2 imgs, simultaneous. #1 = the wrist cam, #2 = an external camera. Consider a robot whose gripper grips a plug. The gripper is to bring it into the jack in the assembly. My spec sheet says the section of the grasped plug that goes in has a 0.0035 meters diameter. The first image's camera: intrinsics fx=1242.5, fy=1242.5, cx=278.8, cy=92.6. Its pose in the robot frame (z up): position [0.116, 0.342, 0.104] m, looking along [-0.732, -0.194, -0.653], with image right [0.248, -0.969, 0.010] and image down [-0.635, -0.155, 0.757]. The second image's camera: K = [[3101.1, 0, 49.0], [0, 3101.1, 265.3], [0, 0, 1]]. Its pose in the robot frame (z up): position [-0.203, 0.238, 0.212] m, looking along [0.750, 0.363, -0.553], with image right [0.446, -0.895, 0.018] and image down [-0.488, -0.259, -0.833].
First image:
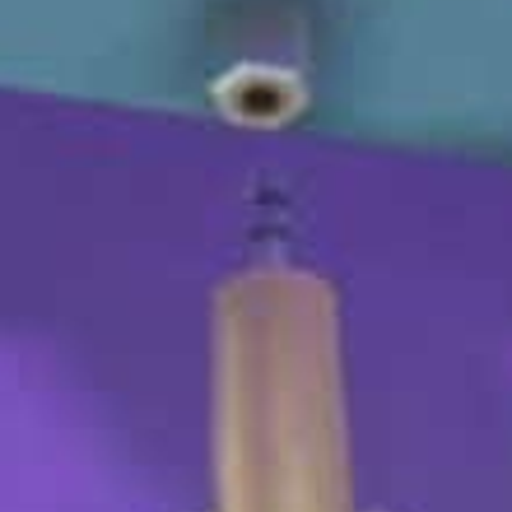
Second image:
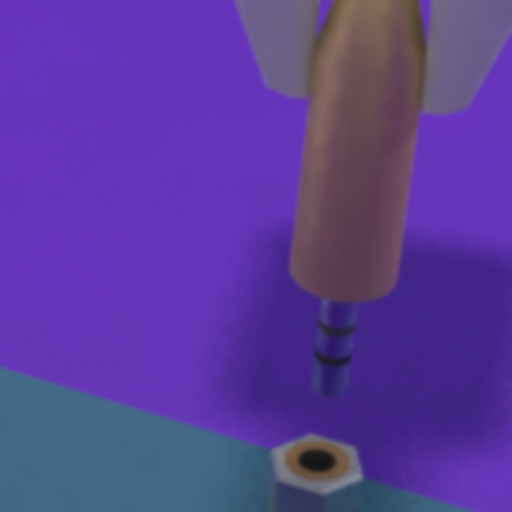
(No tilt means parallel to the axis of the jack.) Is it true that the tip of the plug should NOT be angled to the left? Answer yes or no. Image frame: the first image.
yes
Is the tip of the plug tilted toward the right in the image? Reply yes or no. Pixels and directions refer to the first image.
no
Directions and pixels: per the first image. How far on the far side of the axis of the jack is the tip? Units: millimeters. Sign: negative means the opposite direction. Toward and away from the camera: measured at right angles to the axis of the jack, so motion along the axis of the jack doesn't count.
-0.4
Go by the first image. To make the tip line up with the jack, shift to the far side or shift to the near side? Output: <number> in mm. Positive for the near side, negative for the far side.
-0.4
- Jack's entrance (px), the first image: (260,99)
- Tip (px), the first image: (265,166)
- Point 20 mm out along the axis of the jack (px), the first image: (260,280)
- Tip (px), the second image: (328,391)
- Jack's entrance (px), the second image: (317,460)
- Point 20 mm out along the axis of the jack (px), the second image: (330,292)
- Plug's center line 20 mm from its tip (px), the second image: (349,219)
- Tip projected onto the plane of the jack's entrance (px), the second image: (322,459)
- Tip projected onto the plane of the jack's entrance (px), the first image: (265,96)
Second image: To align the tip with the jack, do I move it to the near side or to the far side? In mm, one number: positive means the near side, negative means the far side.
0.4
